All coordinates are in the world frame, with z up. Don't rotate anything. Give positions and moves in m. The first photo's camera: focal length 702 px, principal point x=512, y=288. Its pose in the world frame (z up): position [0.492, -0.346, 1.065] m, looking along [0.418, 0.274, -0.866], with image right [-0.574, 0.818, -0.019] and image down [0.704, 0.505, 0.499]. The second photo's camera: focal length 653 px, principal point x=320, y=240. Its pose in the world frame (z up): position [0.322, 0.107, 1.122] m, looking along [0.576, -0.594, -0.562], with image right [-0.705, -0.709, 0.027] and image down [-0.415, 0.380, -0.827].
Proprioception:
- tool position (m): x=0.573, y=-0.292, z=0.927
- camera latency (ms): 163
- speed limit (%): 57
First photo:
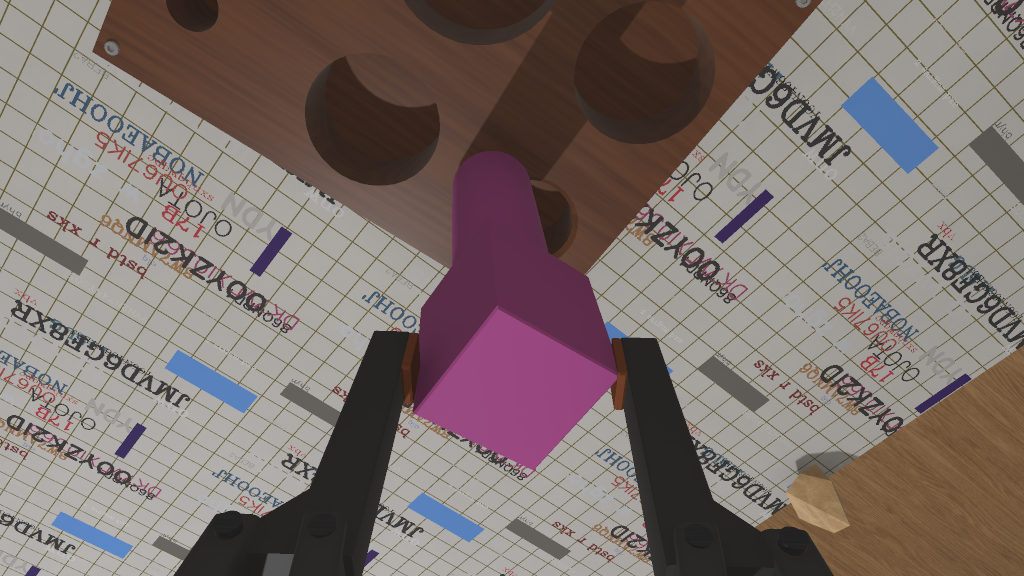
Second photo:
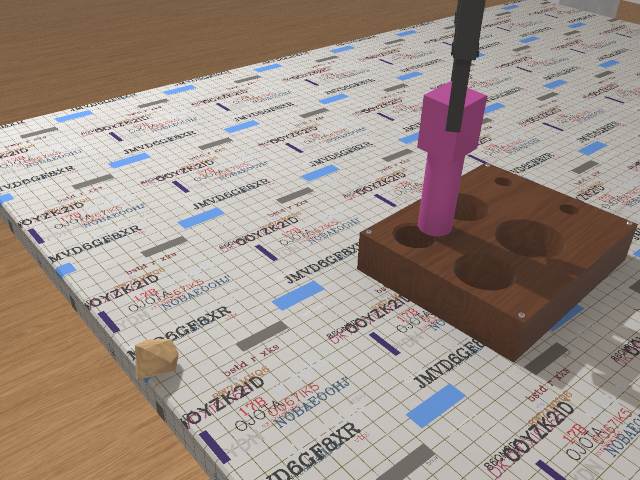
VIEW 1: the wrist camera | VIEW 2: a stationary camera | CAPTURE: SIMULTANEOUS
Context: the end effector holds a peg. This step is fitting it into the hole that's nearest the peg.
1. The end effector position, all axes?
x=0.573, y=-0.292, z=0.927
